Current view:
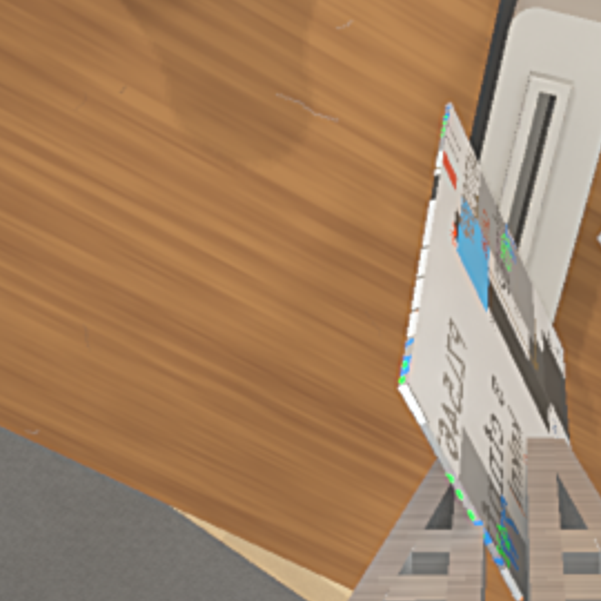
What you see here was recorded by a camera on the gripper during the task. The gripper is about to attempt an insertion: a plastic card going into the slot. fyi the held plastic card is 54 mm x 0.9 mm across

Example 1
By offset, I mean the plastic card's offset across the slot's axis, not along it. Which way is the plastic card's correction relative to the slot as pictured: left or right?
Right
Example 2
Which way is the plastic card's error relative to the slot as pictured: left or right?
Left
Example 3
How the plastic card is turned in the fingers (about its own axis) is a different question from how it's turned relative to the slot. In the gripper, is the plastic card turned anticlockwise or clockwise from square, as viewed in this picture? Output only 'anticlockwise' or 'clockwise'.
anticlockwise
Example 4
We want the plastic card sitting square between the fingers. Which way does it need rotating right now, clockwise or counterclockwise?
It needs rotating clockwise, by 22°.
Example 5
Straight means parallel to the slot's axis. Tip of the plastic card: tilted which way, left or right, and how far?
4° to the left
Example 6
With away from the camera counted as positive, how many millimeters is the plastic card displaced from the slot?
-3 mm
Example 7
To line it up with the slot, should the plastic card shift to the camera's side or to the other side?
the other side
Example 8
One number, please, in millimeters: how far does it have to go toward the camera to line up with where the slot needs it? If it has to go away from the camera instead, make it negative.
-3 mm
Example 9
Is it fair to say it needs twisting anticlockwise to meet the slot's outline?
No
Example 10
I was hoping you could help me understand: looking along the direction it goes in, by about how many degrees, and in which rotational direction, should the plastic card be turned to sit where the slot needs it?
35° clockwise
